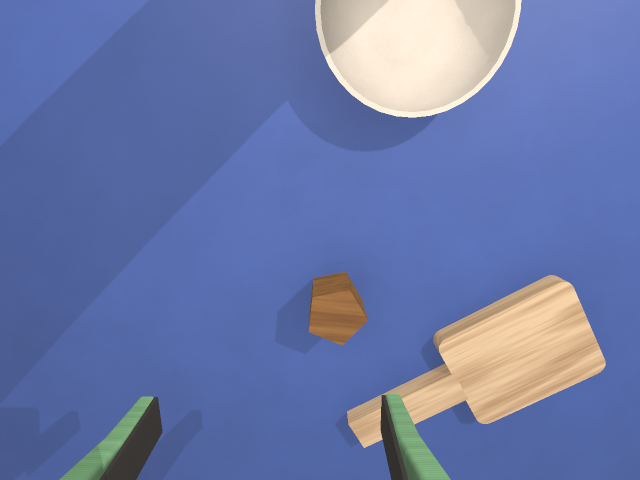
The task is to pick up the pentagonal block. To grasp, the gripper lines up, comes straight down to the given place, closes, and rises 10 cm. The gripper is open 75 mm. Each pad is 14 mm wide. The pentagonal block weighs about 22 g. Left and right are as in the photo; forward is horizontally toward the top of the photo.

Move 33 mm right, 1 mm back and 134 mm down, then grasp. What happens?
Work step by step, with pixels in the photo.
Open fingertips: (289, 279) and (396, 278)
Their height above the table: 13 mm
Way in: clear.
The fingers overlap it by 23 mm from their tips.
Width at the pads: 27 mm
Once gripped, the pads press on it about 20° from head-on.
Weight: about 22 g
Center of mass: (335, 305), 16 mm horizontally from the middle of where it's gripped
The pads can hold that.
Answer: It's held firmly, and lifts cleanly.

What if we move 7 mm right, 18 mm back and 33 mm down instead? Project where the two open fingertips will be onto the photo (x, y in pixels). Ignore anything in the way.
(213, 395) and (383, 393)

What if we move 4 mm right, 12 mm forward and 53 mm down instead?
(213, 313) and (371, 311)

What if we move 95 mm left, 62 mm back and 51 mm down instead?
(31, 446) and (176, 444)

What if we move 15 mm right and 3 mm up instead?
(200, 421) and (426, 418)

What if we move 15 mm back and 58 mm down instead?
(212, 359) and (360, 358)

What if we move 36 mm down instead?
(195, 355) and (367, 354)

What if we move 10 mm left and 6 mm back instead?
(132, 430) and (350, 427)

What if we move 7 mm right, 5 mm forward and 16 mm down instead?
(194, 374) and (392, 372)
